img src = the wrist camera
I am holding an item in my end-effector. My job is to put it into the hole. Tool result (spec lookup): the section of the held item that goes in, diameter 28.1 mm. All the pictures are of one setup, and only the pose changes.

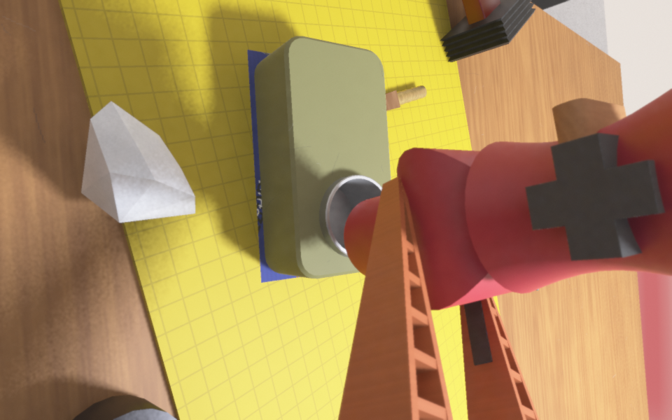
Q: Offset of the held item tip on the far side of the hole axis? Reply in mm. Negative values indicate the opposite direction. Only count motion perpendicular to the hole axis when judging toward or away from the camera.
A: -4.7
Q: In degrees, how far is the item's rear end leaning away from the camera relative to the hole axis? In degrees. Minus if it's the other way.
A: 0
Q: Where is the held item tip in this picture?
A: [374, 239]
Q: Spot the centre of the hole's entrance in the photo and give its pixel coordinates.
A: [361, 216]
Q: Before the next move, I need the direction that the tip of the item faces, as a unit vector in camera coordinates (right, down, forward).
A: [-0.56, 0.16, 0.81]

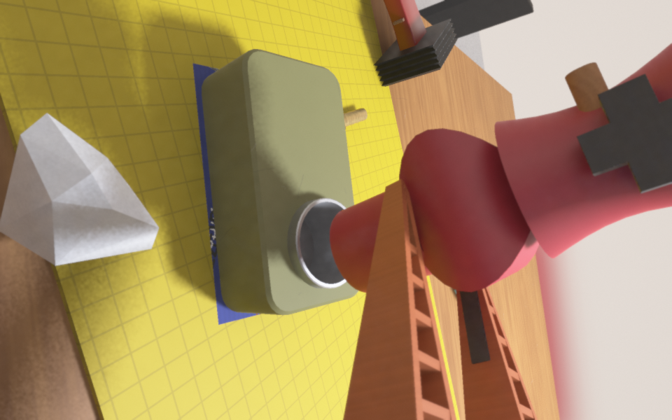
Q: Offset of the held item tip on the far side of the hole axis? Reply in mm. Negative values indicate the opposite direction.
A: -3.1
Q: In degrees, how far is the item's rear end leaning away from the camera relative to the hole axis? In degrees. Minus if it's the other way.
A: 10
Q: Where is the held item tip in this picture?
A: [355, 251]
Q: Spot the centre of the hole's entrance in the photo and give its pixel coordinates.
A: [330, 242]
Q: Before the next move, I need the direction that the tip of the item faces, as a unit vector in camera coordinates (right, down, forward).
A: [-0.78, 0.35, 0.52]

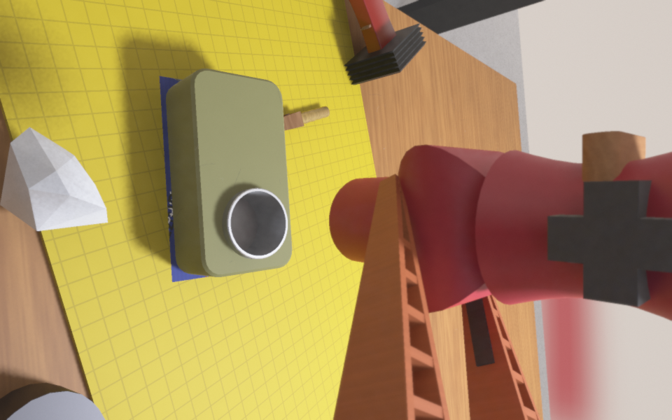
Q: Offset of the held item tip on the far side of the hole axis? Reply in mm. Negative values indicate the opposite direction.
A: -1.8
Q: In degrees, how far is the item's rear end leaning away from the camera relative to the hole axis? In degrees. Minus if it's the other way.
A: -1
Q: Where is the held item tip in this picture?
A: [358, 219]
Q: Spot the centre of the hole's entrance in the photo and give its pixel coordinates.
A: [259, 223]
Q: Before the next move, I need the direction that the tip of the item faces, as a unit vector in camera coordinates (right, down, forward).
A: [-0.67, -0.02, 0.74]

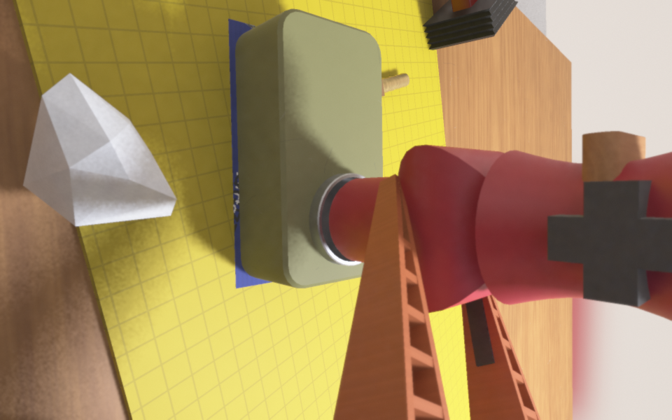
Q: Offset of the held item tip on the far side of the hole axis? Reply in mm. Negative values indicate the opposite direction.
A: 0.0
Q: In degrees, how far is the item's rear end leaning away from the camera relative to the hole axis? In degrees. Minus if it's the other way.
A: 0
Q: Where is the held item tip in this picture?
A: [358, 219]
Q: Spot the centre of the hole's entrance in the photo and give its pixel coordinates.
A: [353, 219]
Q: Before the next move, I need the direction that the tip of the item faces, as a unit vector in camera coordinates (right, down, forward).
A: [-0.67, -0.02, 0.74]

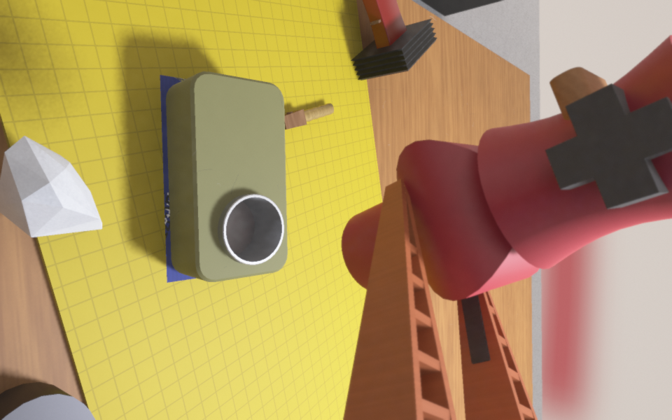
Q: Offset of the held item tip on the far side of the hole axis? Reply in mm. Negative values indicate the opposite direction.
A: 4.4
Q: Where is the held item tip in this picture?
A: [371, 253]
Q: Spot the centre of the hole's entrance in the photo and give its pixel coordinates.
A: [255, 229]
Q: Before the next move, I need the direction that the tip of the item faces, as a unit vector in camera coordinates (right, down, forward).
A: [-0.64, 0.33, 0.69]

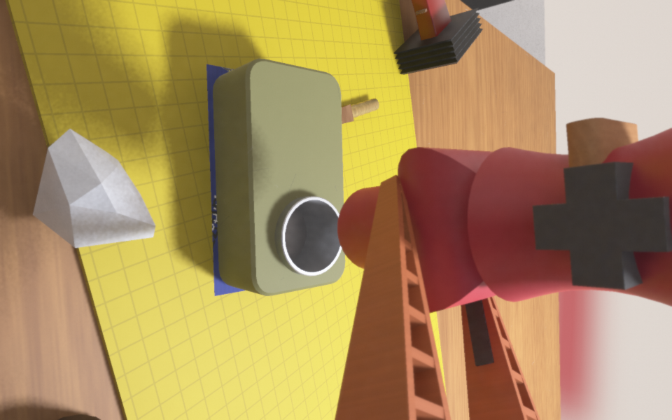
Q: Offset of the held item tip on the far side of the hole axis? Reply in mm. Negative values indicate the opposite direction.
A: -1.4
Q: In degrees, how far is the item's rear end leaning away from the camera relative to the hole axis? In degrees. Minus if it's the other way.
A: -5
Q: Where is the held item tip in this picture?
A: [368, 228]
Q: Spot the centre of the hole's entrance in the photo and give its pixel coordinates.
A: [314, 236]
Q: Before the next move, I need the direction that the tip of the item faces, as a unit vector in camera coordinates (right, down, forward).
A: [-0.60, 0.05, 0.80]
